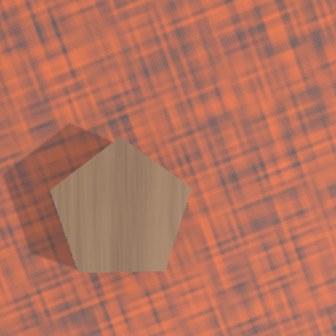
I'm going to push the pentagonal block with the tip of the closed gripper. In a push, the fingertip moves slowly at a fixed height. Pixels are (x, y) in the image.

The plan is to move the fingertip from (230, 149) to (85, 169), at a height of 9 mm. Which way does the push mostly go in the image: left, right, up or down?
left

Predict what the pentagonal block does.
It slides, and turns counterclockwise by about 35° (seen from above).
